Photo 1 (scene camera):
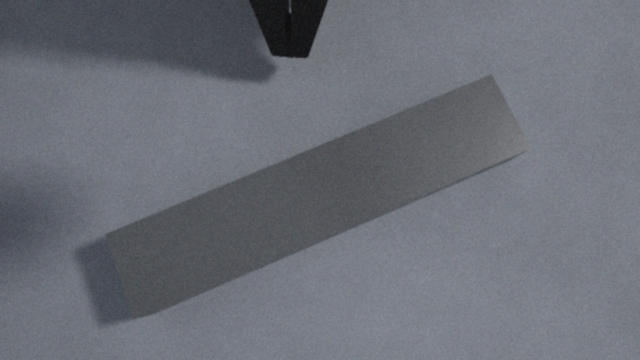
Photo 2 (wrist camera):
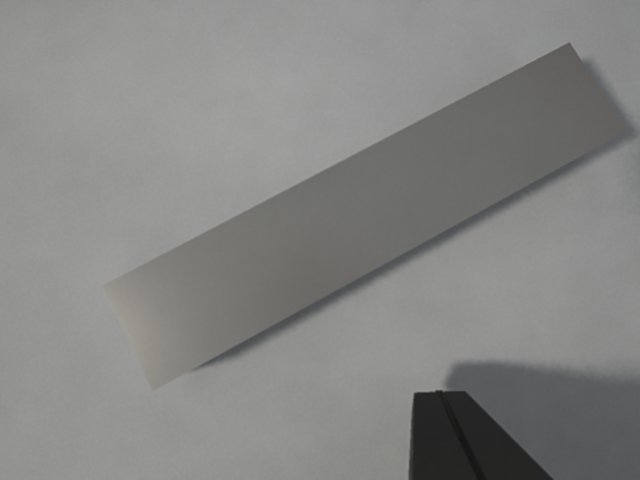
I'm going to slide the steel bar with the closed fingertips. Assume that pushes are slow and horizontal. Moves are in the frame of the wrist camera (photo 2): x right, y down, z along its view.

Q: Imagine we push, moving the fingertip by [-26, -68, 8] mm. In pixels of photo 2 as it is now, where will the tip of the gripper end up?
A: [345, 167]

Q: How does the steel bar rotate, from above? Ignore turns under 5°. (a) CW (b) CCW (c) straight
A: a
